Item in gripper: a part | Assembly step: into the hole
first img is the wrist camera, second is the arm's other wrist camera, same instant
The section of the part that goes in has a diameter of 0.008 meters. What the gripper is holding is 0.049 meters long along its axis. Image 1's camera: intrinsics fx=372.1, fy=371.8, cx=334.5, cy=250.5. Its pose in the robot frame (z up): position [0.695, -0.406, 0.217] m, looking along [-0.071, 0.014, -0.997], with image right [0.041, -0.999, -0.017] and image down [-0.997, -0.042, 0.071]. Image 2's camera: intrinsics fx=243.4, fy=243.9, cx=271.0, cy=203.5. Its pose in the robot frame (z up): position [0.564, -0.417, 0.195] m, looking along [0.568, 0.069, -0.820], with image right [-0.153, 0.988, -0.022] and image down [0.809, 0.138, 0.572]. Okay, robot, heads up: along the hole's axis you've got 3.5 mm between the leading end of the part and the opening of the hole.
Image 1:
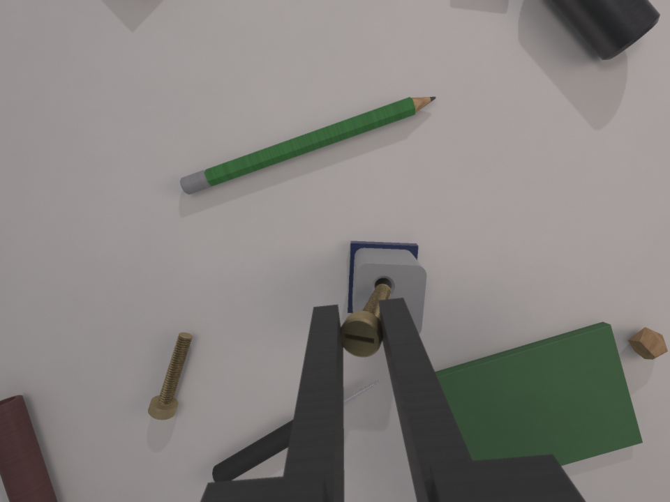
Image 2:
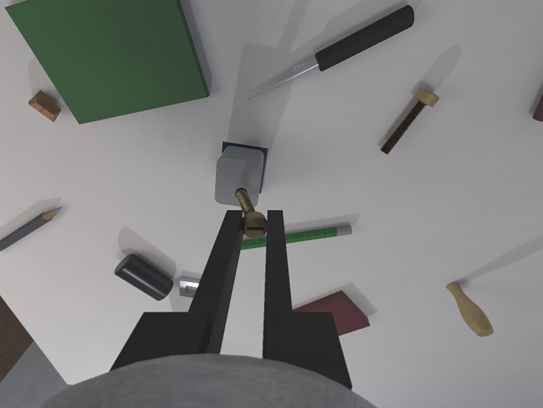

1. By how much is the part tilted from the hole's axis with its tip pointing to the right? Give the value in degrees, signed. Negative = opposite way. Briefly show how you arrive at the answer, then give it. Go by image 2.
Tip at (241, 194)
30 mm back along its center line: (249, 212)
If it were straight, that would be at (236, 213)
The difference has a component of 12.2 px to the right
At about 1.58 px/mm, that's 12.2 / 1.58 = 7.7 mm
Its back end leans asin(7.7 / 30) = 15° that way, so its tip points to the left
=> -15
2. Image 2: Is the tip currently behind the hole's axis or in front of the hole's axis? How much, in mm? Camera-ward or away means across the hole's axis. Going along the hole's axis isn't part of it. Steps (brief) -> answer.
Image 2: tip at (241, 194), hole at (241, 193)
Image 1: tip at (383, 291), hole at (383, 286)
Let g be the gap along the axis, d the offset away from image 2's camera, and s the offset to the right in image 2
s ≈ 0.2 mm
In image 2 it looks 0.4 mm out along the axis: 0.43 g + 0.91 d = 0.4
In image 1 it looks 2.1 mm out along the axis: 0.32 g - 0.83 d - 0.46 s = 2.1
Solving: g = 3.6 mm, d = -1.3 mm
=> 1.3 mm in front
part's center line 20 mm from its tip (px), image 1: (375, 307)
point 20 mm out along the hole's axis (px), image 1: (388, 301)
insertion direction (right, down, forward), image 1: [0.02, -0.21, 0.98]
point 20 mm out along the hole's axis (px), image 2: (238, 205)
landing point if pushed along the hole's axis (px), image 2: (242, 192)
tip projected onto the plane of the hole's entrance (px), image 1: (382, 289)
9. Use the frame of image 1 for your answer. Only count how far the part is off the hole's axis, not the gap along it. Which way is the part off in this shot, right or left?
It's off to the left.
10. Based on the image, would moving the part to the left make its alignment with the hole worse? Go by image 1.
Yes
